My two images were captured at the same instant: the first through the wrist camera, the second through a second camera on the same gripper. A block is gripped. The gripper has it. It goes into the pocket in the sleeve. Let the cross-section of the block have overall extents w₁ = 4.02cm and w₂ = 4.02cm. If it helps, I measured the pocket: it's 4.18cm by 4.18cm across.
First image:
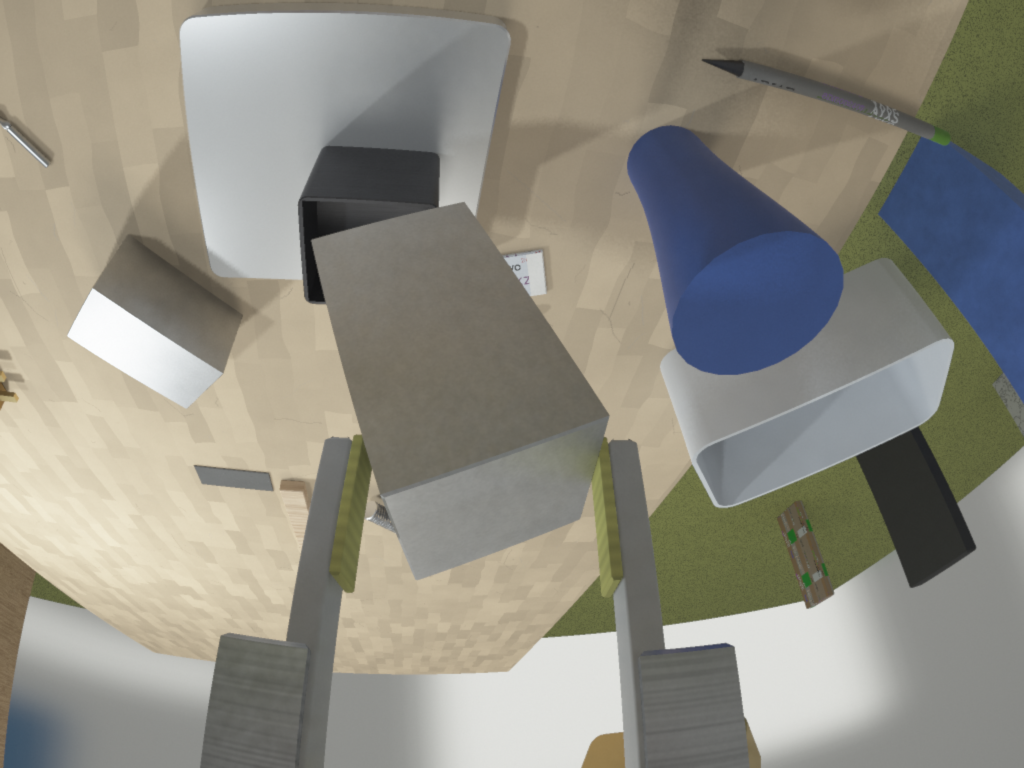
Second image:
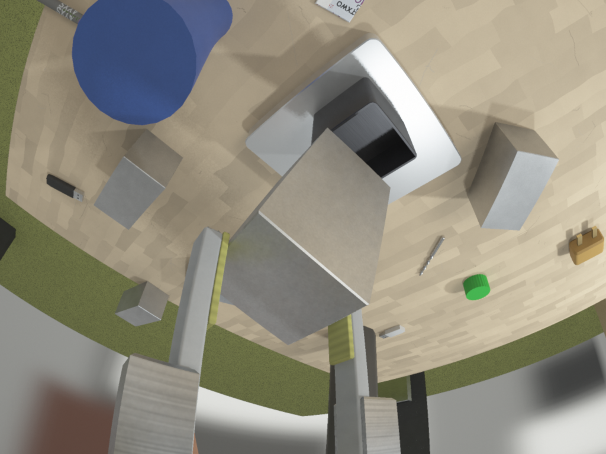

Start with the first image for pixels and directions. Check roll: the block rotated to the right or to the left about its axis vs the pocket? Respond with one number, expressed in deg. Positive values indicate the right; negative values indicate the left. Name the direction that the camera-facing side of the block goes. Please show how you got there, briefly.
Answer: Across its tip, its midline runs from (329, 298) to (464, 261)
Matched to the pocket, that would run from (327, 288) to (464, 271)
So it's rolled about 10° to the left
=> -10
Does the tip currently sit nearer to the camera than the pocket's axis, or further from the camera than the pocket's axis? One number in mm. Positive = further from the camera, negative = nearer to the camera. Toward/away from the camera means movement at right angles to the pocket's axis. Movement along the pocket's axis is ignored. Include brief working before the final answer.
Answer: The first image: tip at (397, 279), pocket at (366, 257)
The second image: tip at (331, 183), pocket at (365, 151)
Let g be the gap along the axis, d the offset away from the first image's camera, and s the offset to the right in the first image
s ≈ 10.5 mm
In the first image it looks 4.6 mm out along the axis: 0.6 g + 0.8 d - 0.04 s = 4.6
In the second image it looks 13.2 mm out along the axis: 0.55 g - 0.34 d - 0.76 s = 13.2
Solving: g = 29.0 mm, d = -15.4 mm
=> -15.4
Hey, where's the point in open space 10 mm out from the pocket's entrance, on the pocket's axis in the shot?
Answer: (362, 275)
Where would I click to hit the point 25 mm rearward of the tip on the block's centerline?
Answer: (423, 338)
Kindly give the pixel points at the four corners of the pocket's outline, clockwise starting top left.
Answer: (301, 200), (434, 208), (423, 307), (308, 301)
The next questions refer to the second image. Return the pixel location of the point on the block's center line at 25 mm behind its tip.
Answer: (318, 209)
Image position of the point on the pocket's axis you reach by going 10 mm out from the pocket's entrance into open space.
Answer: (366, 161)
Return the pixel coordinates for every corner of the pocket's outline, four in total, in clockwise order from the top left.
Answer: (312, 146), (373, 103), (415, 156), (357, 191)
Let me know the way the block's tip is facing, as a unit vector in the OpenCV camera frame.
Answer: [0.31, -0.55, 0.78]
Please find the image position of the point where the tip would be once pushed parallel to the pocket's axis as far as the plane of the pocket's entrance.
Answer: (331, 151)
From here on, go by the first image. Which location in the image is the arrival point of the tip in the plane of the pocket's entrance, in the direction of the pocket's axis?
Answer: (403, 222)
